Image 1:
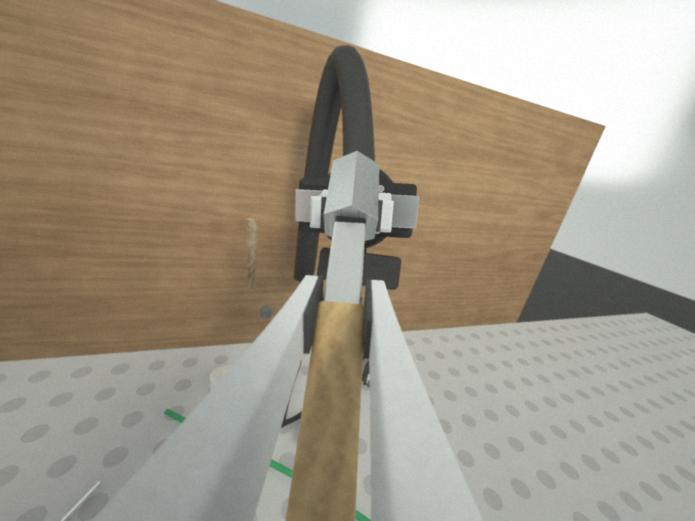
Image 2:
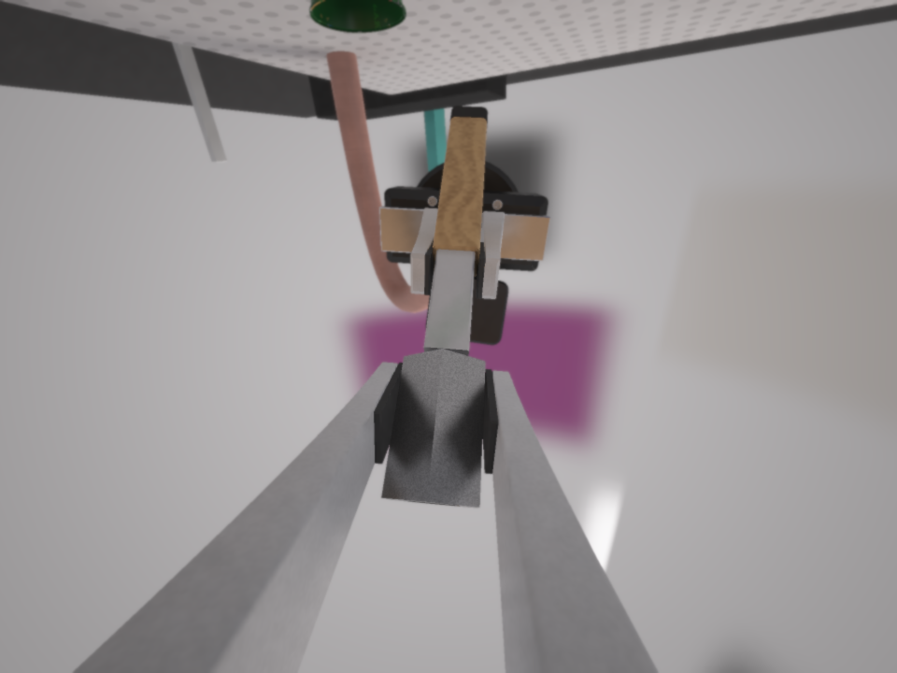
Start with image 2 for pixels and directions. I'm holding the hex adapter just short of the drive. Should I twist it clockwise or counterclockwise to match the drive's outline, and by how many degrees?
Clockwise, 2 degrees.
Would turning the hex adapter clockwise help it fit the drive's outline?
Yes.
